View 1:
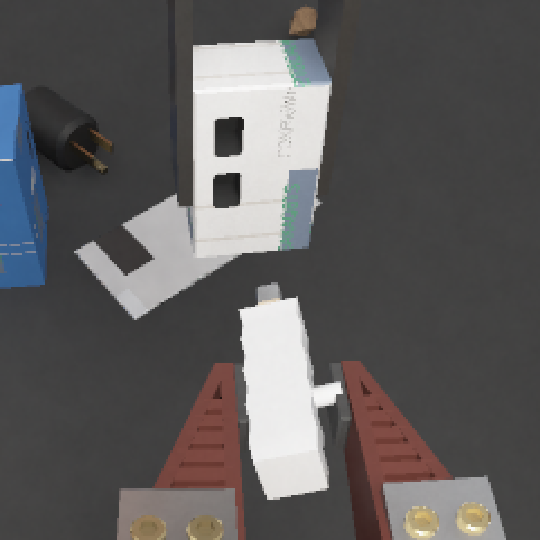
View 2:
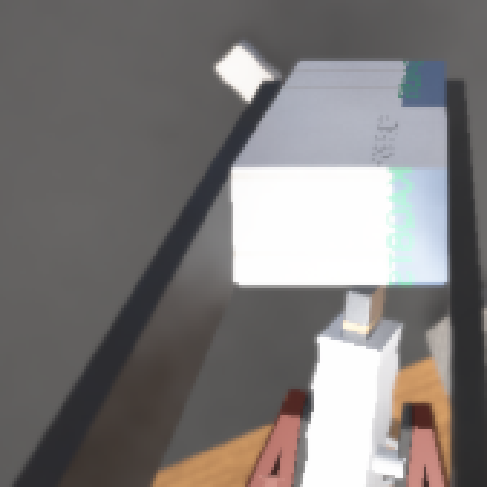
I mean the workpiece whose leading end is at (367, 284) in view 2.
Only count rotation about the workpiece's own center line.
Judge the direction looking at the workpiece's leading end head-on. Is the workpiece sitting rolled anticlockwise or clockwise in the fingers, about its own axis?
Clockwise
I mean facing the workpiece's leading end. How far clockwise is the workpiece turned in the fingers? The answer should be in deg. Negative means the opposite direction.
16
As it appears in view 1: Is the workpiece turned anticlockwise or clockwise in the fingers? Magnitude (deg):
Anticlockwise, 16°
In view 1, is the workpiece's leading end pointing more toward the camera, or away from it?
Away
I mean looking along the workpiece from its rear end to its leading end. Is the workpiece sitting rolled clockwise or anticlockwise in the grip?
Anticlockwise
